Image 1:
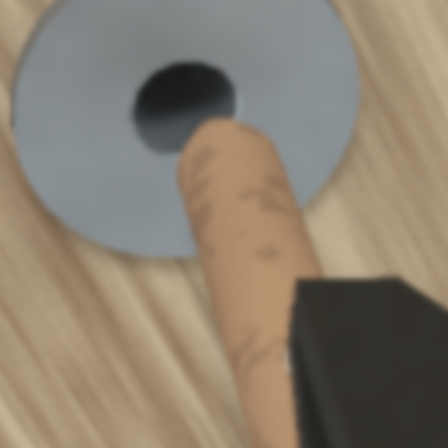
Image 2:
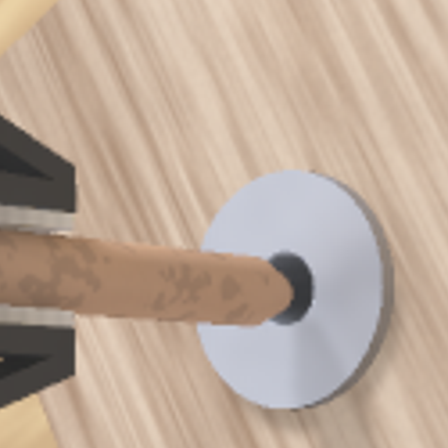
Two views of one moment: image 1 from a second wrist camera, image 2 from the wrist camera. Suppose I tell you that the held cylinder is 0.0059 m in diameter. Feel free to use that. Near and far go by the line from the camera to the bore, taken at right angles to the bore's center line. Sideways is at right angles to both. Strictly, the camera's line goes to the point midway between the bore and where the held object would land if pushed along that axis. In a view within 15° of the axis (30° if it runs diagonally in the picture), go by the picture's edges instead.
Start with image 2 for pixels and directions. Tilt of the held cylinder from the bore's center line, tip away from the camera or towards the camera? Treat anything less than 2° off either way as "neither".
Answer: neither
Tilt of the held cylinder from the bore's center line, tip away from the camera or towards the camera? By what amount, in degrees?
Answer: 1° towards
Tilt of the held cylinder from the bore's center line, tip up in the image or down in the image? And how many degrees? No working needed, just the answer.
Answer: 0°
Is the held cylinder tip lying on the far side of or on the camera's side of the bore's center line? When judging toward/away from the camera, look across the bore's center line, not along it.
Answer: camera's side
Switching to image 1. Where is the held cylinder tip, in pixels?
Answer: [218, 140]
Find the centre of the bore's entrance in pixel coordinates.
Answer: [185, 110]
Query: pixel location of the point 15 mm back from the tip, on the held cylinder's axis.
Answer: [262, 274]
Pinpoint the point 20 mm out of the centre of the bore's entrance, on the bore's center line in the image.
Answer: [247, 289]
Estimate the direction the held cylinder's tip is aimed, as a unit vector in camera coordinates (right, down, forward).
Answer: [0.01, -0.53, 0.85]
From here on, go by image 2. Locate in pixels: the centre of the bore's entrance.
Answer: [283, 289]
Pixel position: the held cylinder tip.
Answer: [277, 293]
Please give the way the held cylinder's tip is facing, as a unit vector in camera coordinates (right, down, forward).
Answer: [0.69, 0.03, 0.73]
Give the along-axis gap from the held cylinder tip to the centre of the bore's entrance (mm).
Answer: 2.8
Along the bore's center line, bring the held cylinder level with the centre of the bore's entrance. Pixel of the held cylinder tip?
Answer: [298, 295]
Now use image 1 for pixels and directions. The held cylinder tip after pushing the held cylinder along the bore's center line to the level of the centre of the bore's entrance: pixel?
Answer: [210, 117]
